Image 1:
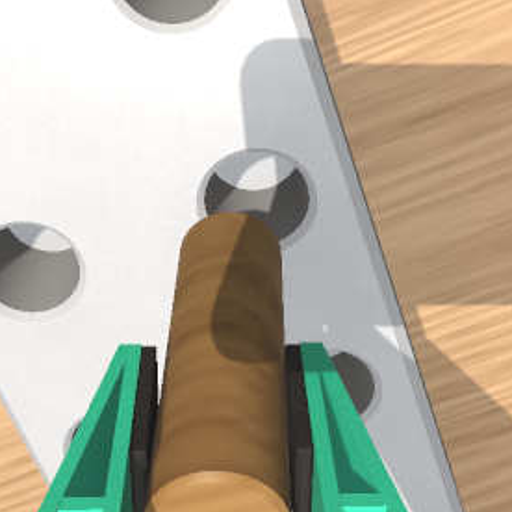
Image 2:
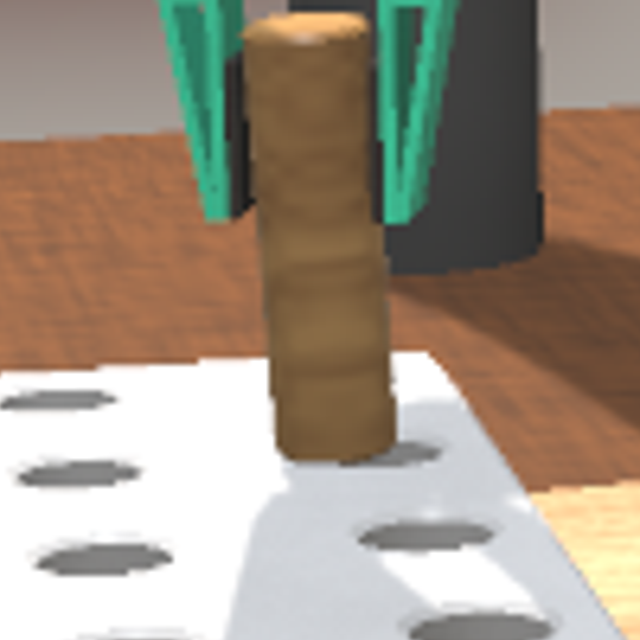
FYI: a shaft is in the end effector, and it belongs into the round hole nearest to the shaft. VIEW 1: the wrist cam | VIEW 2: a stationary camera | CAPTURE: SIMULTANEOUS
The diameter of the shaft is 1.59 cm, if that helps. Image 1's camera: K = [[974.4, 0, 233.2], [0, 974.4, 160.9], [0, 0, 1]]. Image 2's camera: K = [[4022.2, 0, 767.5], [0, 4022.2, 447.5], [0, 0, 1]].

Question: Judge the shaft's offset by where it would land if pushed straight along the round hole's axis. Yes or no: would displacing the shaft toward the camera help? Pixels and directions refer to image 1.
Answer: Yes
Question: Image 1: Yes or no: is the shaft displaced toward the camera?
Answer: No
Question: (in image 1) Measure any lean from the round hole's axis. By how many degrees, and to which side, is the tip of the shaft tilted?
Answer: 2° to the right
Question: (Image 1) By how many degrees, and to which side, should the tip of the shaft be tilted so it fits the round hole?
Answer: 2° to the left
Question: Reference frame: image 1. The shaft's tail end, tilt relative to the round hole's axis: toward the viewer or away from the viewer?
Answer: Away
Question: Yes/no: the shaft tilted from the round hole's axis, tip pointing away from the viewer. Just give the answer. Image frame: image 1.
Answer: No
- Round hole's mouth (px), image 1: (257, 203)
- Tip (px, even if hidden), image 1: (230, 253)
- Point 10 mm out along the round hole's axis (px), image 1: (259, 234)
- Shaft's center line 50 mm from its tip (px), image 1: (218, 495)
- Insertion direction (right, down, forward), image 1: [-0.01, -0.42, 0.91]
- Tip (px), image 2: (336, 448)
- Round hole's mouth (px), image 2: (379, 448)
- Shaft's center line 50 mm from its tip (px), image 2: (307, 65)
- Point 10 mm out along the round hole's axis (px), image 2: (377, 373)
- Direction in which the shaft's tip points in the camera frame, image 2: [0.04, 0.96, 0.29]
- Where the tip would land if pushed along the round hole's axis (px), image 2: (337, 463)
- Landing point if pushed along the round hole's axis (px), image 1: (230, 247)
